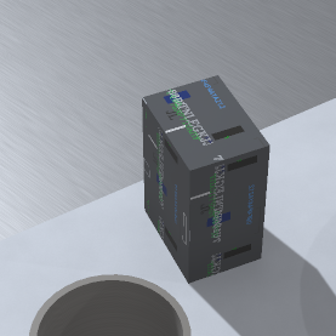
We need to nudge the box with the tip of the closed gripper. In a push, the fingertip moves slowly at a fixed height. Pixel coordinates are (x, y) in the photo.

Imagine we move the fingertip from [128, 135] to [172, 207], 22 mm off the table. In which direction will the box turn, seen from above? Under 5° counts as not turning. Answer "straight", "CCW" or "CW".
CCW
